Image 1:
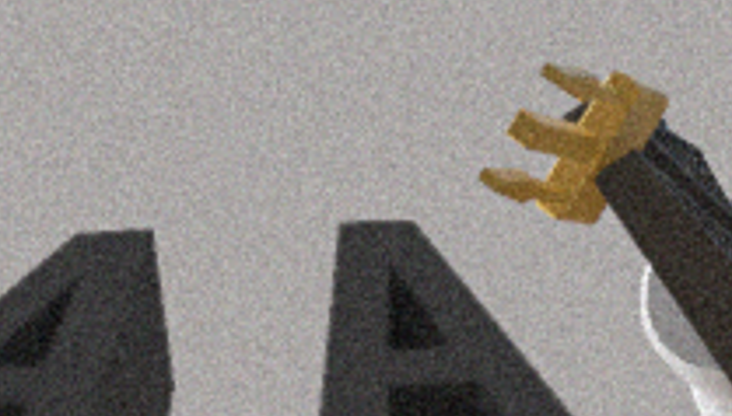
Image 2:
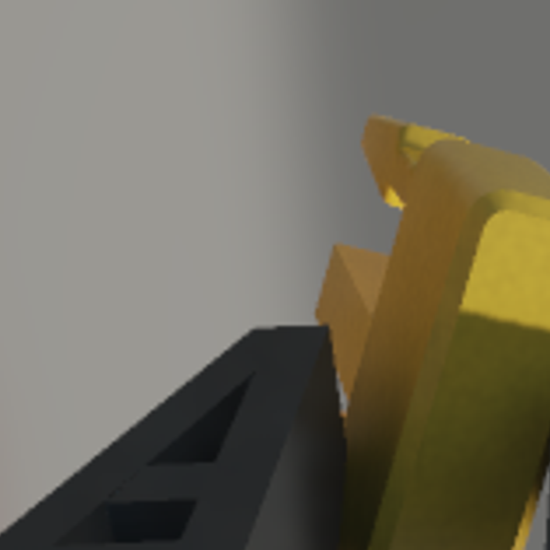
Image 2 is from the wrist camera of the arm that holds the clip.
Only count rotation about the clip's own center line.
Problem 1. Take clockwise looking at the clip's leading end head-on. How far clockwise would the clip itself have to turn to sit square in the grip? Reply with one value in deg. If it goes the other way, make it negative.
20
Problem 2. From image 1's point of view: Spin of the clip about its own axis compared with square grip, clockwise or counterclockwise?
Counterclockwise
